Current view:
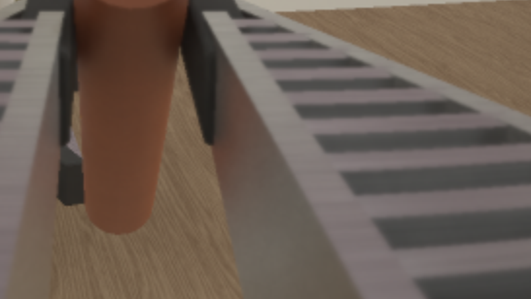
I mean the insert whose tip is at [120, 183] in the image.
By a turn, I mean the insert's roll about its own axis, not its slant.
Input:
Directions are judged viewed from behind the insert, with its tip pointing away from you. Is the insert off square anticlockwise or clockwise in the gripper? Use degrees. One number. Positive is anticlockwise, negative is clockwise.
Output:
-4.7
